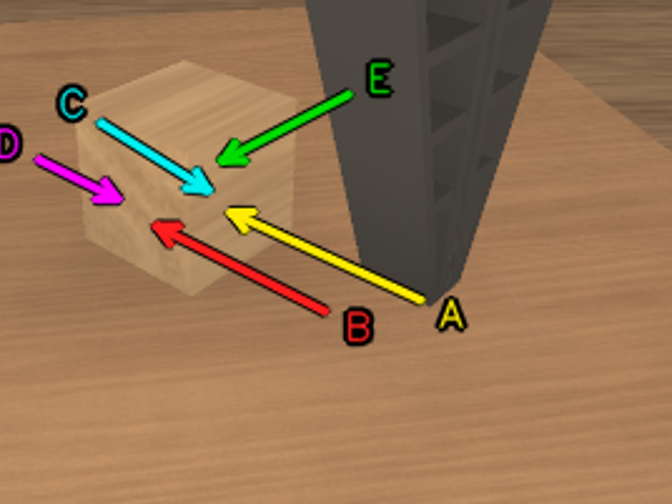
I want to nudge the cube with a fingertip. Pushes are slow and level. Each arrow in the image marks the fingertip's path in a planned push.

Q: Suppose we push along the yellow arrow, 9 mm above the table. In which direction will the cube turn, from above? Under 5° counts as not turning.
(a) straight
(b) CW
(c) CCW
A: a
